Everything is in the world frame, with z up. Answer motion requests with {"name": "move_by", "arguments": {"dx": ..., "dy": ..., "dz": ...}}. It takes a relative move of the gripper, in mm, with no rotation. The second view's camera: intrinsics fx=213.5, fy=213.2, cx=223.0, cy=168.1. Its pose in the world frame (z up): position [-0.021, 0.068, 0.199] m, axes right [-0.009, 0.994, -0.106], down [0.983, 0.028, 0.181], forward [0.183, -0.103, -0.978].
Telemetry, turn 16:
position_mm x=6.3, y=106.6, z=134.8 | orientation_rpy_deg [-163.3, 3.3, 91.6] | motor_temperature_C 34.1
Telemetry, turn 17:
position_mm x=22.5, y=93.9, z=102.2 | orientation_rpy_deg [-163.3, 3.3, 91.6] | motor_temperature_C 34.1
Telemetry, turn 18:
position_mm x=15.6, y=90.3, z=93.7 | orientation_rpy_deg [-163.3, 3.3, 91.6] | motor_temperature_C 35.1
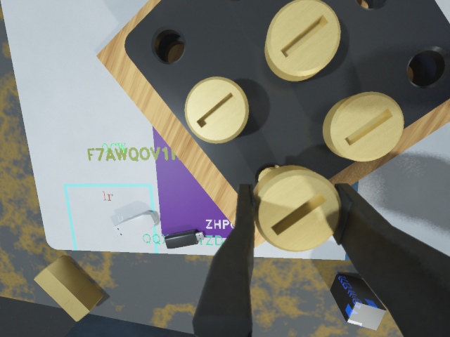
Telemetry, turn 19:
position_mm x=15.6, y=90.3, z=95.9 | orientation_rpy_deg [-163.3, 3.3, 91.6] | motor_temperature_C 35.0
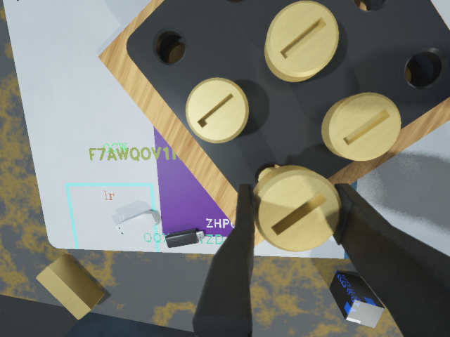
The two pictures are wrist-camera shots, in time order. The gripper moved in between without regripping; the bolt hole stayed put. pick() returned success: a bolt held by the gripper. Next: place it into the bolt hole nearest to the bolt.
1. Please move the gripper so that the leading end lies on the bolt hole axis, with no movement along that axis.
{"name": "move_by", "arguments": {"dx": -0.4, "dy": 0.1, "dz": 0.0}}

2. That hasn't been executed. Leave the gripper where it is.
{"name": "move_by", "arguments": {"dx": 0.0, "dy": 0.0, "dz": 0.0}}

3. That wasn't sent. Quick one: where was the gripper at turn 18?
x=15.6, y=90.3, z=93.7
